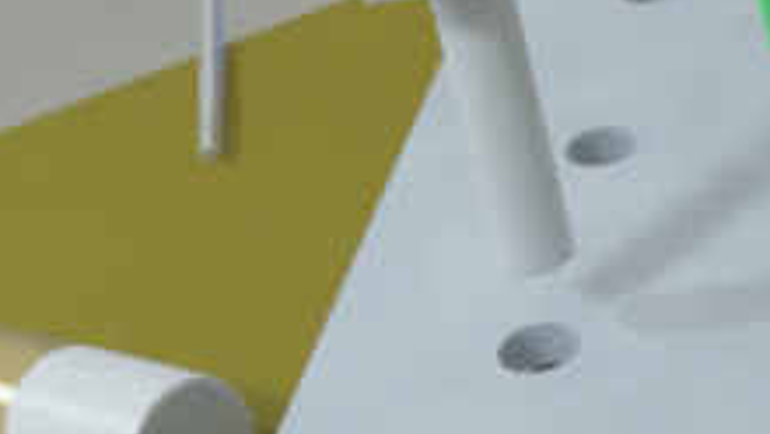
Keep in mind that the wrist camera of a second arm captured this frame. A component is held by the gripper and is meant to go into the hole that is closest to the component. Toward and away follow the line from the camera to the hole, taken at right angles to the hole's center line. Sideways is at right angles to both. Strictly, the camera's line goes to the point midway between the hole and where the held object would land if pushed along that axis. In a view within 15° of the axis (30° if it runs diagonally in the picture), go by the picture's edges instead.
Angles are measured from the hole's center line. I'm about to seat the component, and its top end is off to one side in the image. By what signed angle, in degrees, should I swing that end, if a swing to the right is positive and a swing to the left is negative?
-3°

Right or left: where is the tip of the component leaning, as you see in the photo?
left

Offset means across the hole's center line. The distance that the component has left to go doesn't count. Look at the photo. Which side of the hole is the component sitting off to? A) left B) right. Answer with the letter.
B

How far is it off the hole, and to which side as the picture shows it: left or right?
3.7 mm to the right

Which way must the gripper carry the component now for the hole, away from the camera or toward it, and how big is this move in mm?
Toward the camera, 5.8 mm.

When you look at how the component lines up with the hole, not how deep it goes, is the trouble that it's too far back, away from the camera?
Yes

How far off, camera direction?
5.8 mm too far from the camera.

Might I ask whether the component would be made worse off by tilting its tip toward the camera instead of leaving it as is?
Yes

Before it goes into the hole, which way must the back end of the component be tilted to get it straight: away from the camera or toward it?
The back end must be tilted 8° toward the camera.

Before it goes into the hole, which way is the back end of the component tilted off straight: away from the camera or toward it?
The back end is tilted 8° away from the camera.
